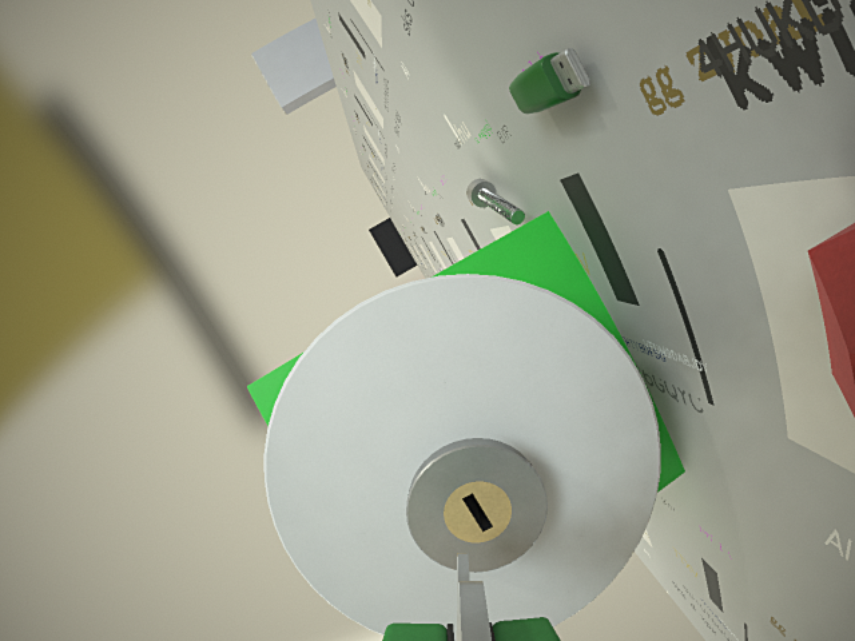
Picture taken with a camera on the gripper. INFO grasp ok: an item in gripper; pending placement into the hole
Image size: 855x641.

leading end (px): (461, 558)
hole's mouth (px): (477, 512)
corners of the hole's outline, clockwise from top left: (461, 498), (472, 492), (493, 526), (482, 532)
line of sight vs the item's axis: 28°
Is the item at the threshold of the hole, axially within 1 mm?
no
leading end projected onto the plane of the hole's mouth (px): (459, 537)
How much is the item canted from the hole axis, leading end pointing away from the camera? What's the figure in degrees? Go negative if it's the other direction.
1
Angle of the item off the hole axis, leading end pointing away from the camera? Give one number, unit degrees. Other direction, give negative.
1
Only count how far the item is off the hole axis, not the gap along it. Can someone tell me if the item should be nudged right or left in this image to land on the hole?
It should be nudged right.
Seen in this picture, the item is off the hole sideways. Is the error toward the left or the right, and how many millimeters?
Toward the left, 4.7 mm
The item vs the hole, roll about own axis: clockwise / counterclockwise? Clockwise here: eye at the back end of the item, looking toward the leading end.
clockwise
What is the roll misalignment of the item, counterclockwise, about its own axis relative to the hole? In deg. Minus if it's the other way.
-30
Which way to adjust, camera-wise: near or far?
Near.
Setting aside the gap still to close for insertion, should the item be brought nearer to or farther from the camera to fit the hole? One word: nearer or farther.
nearer
